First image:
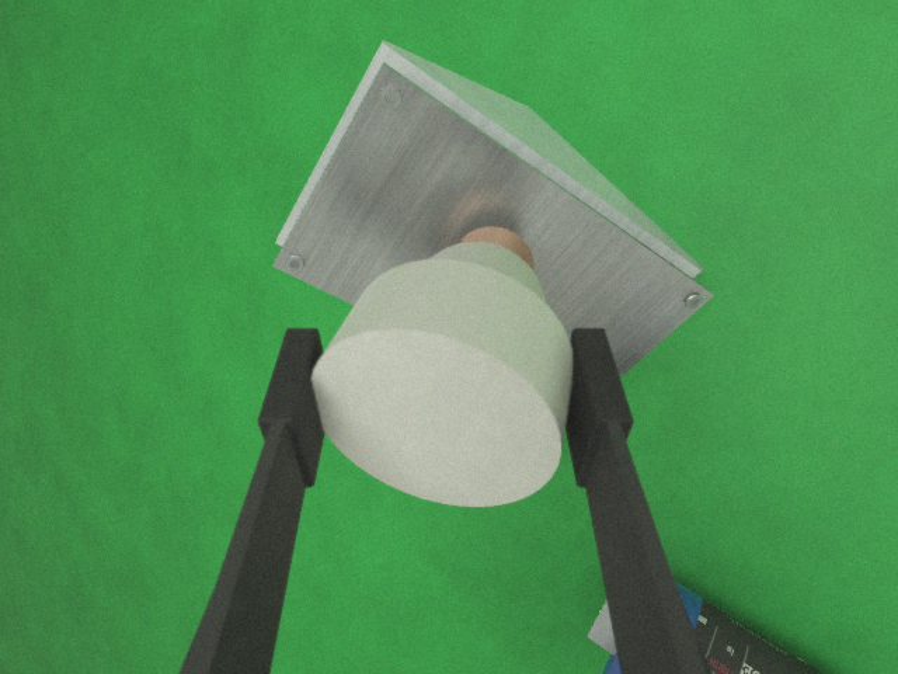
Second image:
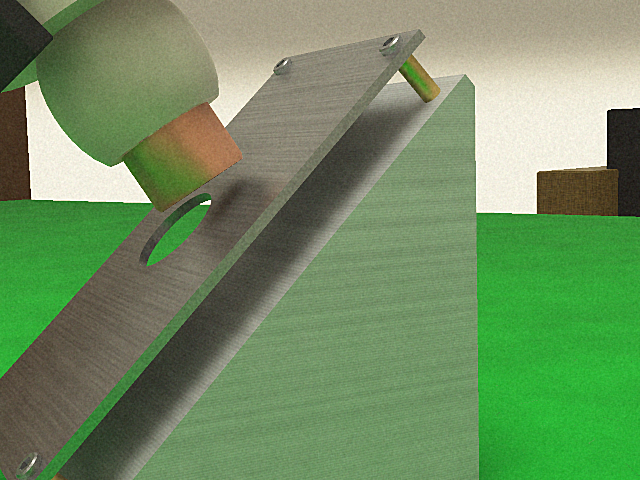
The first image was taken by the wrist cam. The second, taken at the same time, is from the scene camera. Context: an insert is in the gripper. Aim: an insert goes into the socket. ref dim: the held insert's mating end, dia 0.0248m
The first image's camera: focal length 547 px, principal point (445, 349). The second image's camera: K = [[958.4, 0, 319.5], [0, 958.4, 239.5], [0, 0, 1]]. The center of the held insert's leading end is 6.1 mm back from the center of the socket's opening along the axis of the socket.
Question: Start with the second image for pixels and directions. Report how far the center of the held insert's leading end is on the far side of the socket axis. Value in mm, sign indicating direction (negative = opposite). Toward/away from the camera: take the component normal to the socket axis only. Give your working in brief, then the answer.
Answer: The second image: leading end at (202, 185), socket at (174, 229)
The first image: leading end at (495, 260), socket at (492, 292)
Let g be the gap along the axis, d the offset away from the second image's camera, and s the offset downward in the second image
s ≈ -12.5 mm
In the second image it looks 2.6 mm out along the axis: 0.96 g + 0.29 d + 0.01 s = 2.6
In the first image it looks 3.2 mm across the axis (right is positive): -0.87 d + 0.5 s = 3.2
Solving: g = 6.1 mm, d = -10.9 mm
So: -10.9
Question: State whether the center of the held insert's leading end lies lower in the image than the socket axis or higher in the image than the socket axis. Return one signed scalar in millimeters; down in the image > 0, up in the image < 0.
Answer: -12.5
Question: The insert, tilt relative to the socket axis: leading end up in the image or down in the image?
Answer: Down
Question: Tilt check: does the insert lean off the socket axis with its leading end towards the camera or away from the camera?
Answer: Towards
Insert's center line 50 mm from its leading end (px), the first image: (454, 366)
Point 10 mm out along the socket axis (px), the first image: (496, 309)
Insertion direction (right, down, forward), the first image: [-0.06, -0.64, 0.77]
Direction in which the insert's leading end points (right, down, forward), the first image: [0.27, -0.65, 0.71]
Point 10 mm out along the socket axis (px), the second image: (147, 202)
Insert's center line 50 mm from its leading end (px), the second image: (82, 10)
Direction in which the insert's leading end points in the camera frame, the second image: [0.55, 0.83, 0.11]
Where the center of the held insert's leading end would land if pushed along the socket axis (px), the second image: (219, 202)
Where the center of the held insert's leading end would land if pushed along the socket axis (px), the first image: (492, 250)
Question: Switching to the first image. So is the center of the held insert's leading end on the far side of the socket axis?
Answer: No
